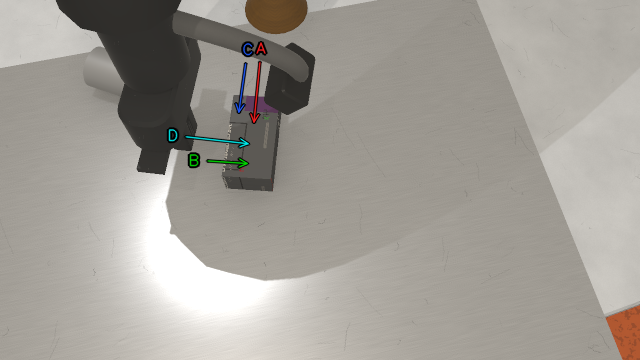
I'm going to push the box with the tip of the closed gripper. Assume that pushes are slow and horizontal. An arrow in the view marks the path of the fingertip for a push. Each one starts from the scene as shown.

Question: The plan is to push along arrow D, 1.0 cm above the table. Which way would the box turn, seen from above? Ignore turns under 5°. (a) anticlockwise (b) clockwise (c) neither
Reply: c

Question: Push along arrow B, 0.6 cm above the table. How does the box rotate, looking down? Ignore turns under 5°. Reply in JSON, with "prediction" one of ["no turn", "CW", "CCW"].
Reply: {"prediction": "CCW"}

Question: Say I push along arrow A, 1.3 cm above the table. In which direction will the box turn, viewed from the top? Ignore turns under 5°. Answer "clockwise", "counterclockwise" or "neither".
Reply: neither
